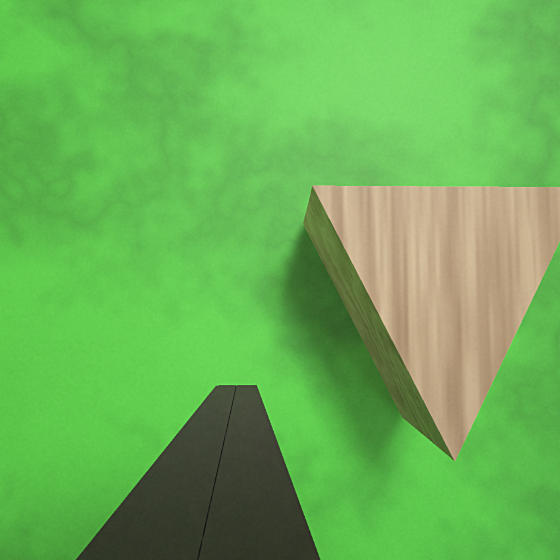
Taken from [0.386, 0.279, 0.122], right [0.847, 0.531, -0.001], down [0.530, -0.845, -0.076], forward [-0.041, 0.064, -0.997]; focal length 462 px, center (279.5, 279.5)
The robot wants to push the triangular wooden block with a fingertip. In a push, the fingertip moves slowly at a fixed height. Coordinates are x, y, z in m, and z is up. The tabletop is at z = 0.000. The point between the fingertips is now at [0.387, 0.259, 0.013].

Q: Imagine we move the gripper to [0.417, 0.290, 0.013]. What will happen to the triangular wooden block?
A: It slides, and turns counterclockwise by about 30° (seen from above).

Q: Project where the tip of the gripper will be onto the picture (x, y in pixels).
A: [419, 348]

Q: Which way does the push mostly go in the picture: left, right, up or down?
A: right
